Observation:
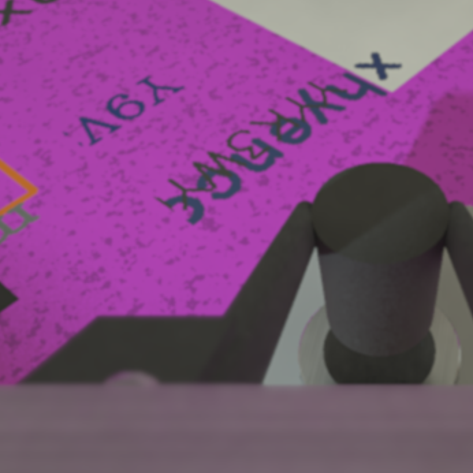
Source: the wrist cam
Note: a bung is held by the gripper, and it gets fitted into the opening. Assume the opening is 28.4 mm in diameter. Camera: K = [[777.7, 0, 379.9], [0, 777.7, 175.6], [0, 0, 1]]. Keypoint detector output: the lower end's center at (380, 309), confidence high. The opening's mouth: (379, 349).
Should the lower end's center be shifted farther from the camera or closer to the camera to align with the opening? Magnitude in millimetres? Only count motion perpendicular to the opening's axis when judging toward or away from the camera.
closer, 3.8 mm
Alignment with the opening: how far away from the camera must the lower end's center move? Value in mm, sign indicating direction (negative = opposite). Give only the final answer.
-3.8
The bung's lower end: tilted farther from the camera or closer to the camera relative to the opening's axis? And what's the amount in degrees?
0.0°
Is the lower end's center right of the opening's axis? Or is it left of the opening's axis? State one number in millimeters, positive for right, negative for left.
0.2
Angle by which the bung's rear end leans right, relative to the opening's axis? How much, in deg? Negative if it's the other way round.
0.0
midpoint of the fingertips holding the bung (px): (380, 226)
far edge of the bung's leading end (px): (380, 267)
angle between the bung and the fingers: 52.4°
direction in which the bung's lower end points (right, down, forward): [0.00, 0.71, 0.70]
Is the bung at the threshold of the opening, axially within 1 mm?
no
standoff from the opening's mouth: 11.4 mm
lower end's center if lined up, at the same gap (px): (379, 322)
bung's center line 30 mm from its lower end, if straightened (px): (380, 228)
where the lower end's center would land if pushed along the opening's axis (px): (380, 336)
